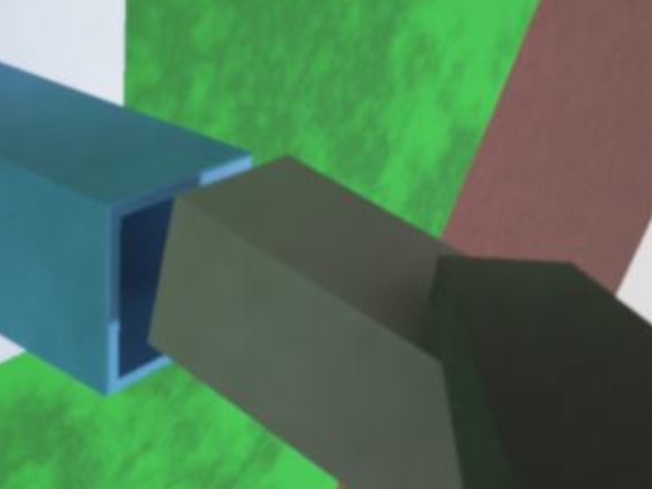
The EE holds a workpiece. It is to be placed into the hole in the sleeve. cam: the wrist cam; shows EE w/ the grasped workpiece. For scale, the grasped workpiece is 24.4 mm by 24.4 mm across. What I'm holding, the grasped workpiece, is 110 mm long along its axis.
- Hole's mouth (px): [180, 274]
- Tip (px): [218, 248]
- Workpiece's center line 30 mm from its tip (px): [383, 354]
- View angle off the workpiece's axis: 60 degrees
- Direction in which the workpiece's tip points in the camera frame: [-0.72, -0.54, 0.43]
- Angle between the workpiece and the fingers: 49 degrees
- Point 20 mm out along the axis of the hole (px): [283, 322]
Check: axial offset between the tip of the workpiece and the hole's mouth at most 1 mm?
No
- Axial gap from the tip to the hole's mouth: 0.7 cm
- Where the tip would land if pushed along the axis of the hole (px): [181, 232]
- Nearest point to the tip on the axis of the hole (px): [216, 291]
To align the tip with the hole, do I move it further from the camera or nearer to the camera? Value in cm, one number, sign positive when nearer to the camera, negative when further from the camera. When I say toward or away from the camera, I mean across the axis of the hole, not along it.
-0.4
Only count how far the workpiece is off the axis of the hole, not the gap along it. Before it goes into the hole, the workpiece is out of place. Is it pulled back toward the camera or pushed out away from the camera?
Pulled back
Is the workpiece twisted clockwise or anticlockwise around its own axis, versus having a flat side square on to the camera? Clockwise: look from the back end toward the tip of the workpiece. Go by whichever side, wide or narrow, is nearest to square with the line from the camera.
Anticlockwise
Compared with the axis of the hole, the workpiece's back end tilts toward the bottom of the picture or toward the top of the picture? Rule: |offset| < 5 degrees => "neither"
Down
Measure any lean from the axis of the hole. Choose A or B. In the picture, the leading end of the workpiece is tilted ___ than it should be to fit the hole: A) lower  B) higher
B
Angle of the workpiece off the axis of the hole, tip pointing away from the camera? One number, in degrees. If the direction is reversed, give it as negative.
-4
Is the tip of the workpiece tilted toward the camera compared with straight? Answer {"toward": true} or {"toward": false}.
{"toward": true}
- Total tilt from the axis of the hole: 9 degrees
